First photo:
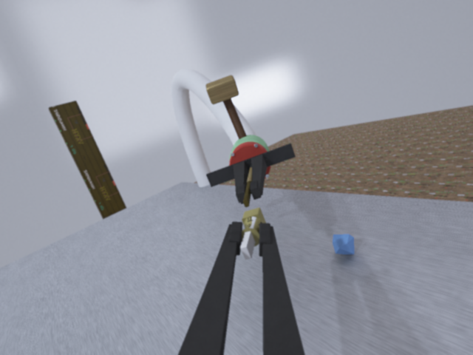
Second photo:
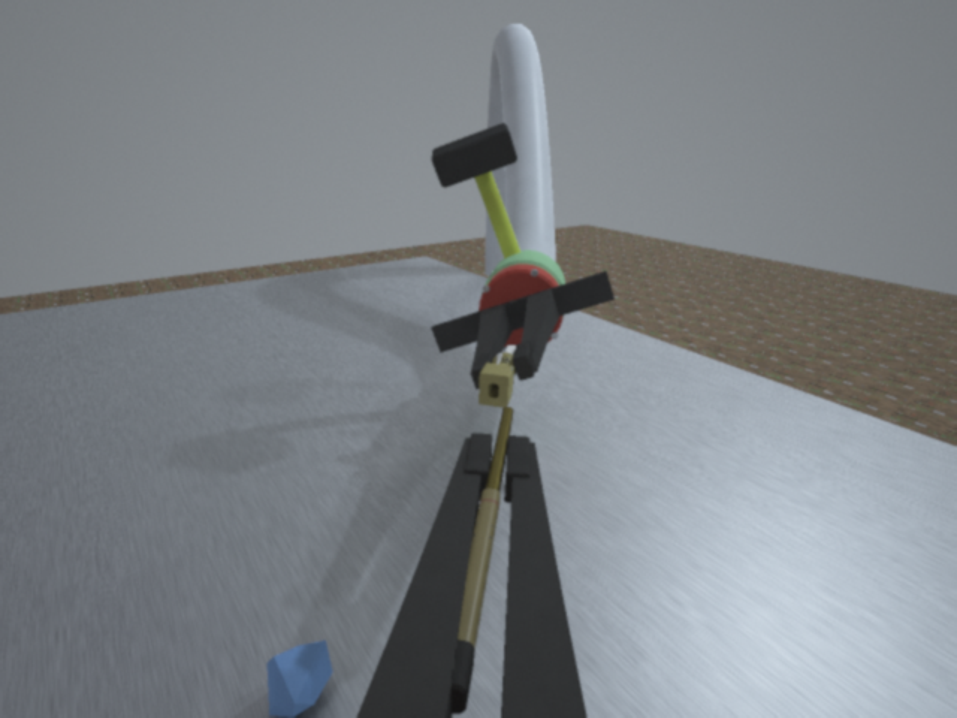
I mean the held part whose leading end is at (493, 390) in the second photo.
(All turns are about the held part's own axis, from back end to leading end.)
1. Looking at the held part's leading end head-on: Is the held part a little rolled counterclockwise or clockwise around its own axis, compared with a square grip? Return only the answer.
Clockwise
